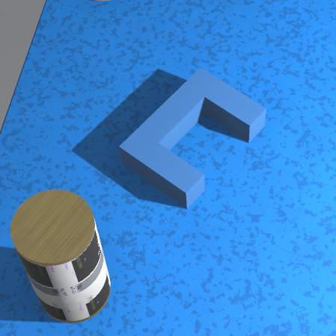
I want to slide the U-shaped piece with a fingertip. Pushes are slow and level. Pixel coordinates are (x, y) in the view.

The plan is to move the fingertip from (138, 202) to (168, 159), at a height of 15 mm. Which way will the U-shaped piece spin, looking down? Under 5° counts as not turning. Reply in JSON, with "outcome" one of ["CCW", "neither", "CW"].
{"outcome": "neither"}
